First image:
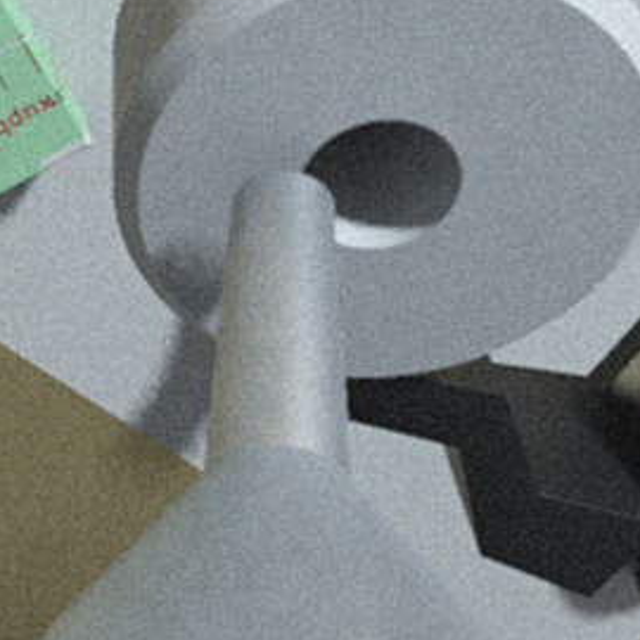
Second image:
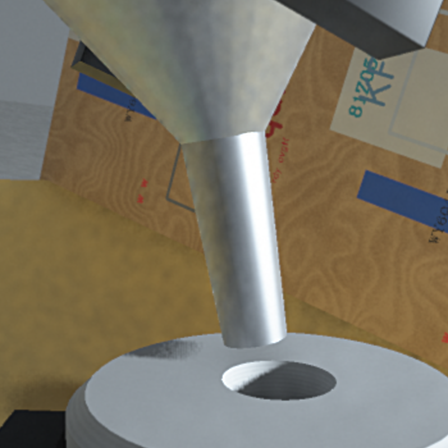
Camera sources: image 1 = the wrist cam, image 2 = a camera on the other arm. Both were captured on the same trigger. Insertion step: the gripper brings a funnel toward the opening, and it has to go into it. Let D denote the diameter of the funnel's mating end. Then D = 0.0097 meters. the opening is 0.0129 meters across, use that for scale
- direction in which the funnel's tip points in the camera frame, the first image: [0.03, -0.77, 0.64]
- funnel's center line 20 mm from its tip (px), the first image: (277, 430)
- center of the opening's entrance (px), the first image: (380, 186)
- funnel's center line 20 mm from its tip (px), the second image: (228, 173)
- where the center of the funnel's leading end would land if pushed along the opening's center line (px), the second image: (254, 357)
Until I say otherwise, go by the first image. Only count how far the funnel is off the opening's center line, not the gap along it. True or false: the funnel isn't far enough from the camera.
True
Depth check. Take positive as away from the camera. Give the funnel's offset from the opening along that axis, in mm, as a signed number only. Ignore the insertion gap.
-2
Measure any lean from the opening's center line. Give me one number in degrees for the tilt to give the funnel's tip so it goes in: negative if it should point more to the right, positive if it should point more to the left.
+7°
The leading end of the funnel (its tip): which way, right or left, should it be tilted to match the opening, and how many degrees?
Left, 7°
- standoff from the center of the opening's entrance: 2 mm
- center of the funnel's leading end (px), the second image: (255, 338)
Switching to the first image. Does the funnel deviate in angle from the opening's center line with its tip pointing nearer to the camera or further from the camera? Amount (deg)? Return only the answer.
8° nearer
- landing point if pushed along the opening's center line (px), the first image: (280, 185)
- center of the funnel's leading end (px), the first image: (283, 206)
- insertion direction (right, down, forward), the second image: [-0.04, 0.97, 0.24]
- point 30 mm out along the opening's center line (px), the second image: (289, 106)
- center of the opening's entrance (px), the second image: (279, 379)
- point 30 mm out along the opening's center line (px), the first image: (448, 490)
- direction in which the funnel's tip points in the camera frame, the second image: [0.15, 0.97, 0.21]
